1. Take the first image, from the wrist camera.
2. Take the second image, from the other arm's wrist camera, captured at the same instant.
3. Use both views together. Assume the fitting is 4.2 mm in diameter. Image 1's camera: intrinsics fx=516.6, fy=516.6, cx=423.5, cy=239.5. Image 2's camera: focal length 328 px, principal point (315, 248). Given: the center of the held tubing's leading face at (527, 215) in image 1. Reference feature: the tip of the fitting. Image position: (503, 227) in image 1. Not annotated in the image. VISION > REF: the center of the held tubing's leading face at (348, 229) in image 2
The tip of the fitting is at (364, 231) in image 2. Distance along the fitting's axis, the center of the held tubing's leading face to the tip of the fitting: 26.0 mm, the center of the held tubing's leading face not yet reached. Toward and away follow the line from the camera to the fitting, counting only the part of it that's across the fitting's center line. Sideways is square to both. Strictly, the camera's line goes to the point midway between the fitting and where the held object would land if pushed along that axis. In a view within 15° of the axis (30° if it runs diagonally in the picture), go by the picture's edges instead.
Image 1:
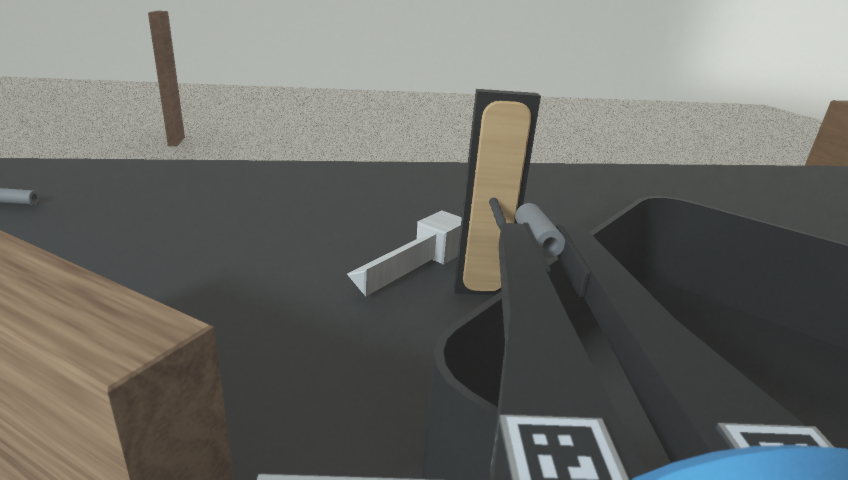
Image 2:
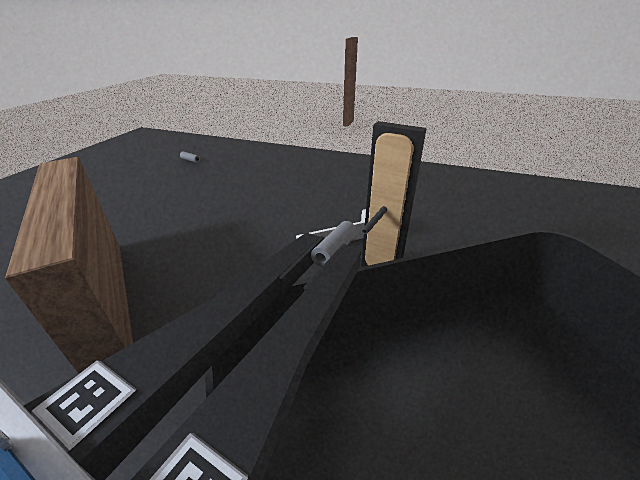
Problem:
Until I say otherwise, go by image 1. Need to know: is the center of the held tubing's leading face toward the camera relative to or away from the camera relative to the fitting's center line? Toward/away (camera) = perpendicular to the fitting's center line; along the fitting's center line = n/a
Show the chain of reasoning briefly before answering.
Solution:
Image 1: leading end at (527, 215), fitting at (503, 227)
Image 2: leading end at (348, 229), fitting at (364, 231)
Let g be the gap along the axis, d the offset away from image 1's camera, and s the offset to the right in image 1
s ≈ 10.1 mm
In image 1 it looks -1.0 mm out along the axis: 0.44 g + 0.89 d - 0.05 s = -1.0
In image 2 it looks 4.2 mm out along the axis: 0.63 g + 0.4 d - 0.66 s = 4.2
Solving: g = 25.7 mm, d = -13.2 mm
=> toward
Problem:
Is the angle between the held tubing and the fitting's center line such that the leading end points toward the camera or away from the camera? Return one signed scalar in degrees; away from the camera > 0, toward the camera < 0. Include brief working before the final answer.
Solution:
Leading end at (527, 215)
20 mm back along its center line: (544, 236)
If it were straight, that would be at (540, 240)
The difference has a component of 2.6 px toward the camera
At about 2.82 px/mm, that's 2.6 / 2.82 = 0.9 mm
Its back end leans asin(0.9 / 20) = 3° that way, so its leading end points away from the camera
=> 3
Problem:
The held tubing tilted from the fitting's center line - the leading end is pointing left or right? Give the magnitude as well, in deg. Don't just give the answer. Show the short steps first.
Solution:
Leading end at (527, 215)
20 mm back along its center line: (544, 236)
If it were straight, that would be at (540, 240)
The difference has a component of 4.8 px right
At about 3.29 px/mm, that's 4.8 / 3.29 = 1.5 mm
Its back end leans asin(1.5 / 20) = 4° that way, so its leading end points left
=> left, 4°
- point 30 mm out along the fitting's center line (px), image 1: (516, 262)
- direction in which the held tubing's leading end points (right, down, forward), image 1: [-0.07, -0.37, 0.93]
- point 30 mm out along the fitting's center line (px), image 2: (338, 261)
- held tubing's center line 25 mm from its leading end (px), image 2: (322, 255)
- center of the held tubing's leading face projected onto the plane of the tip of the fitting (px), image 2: (371, 205)
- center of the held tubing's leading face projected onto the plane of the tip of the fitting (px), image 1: (514, 188)
